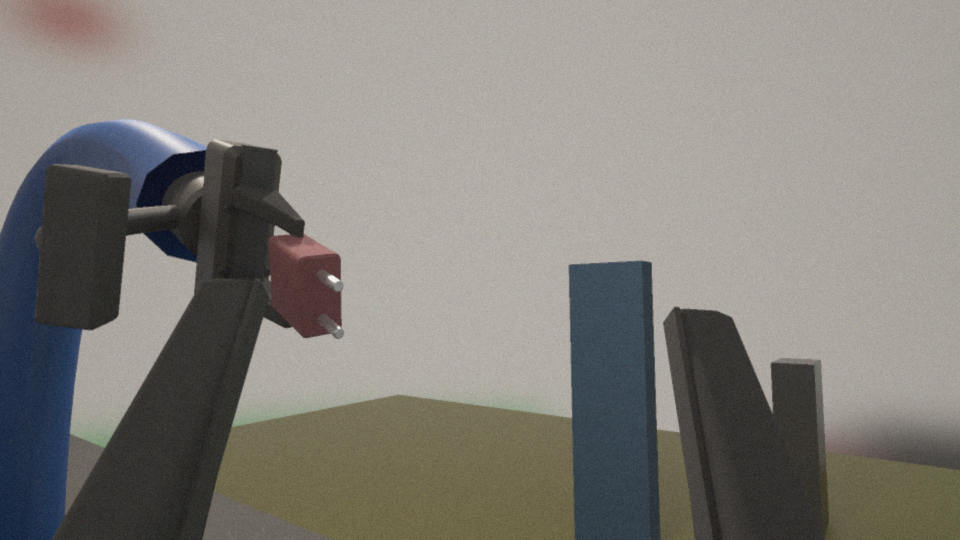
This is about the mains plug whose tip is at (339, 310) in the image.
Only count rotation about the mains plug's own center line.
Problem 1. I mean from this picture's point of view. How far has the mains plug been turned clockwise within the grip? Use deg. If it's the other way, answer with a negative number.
-8

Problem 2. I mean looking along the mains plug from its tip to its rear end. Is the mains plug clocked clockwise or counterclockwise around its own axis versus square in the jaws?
counterclockwise

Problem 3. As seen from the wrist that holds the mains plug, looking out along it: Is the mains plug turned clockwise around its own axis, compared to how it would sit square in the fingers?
yes
